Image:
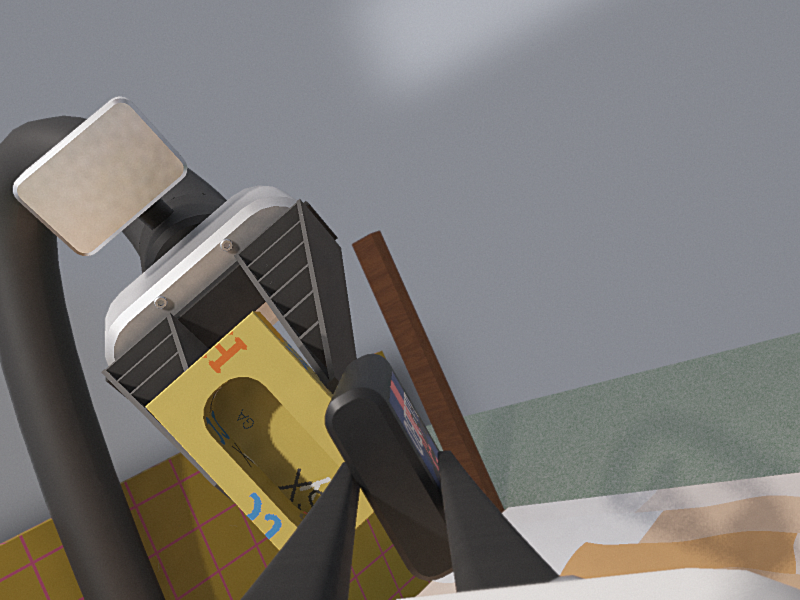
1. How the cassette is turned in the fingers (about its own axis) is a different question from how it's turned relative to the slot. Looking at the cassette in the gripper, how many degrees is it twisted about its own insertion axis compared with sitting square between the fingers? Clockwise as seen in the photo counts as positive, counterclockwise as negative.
-23°

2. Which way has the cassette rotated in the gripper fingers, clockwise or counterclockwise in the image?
Counterclockwise

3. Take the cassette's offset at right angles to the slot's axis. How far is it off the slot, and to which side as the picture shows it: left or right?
27.4 mm to the right

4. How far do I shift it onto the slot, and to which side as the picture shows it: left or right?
27.4 mm to the left

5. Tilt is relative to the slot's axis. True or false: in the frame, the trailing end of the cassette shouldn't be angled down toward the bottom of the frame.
True

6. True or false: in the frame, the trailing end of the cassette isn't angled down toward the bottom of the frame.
False

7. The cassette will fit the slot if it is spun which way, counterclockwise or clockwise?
counterclockwise

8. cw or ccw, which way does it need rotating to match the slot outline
ccw

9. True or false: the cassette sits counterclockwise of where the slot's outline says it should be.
False.

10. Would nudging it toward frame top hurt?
Yes

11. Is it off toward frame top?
Yes

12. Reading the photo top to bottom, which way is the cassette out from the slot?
Toward the top

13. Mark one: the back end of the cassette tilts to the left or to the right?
left

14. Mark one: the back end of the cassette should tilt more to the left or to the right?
right

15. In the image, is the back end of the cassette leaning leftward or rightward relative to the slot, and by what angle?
Leftward, 6°
